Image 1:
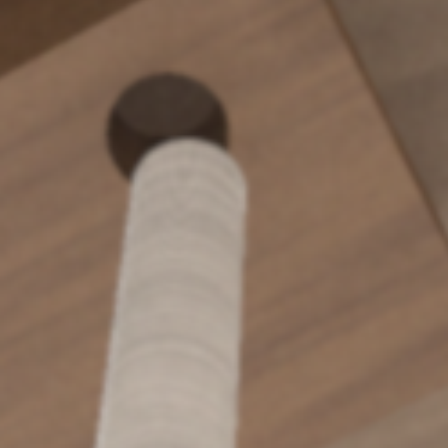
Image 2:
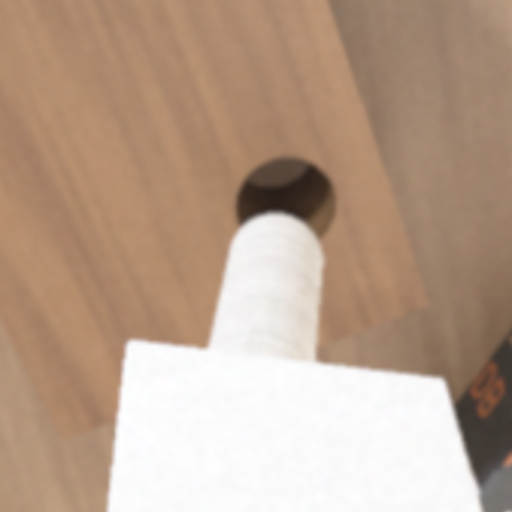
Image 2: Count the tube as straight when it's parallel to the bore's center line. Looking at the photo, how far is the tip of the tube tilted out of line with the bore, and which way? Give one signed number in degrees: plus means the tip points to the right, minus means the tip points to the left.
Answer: 7°

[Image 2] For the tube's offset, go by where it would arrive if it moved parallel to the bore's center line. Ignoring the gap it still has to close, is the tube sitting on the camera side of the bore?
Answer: No

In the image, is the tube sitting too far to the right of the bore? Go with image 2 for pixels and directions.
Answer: No

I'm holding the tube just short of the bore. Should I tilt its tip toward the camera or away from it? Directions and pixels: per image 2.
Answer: Toward the camera.

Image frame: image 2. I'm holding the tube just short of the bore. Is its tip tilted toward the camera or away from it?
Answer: Away from the camera.
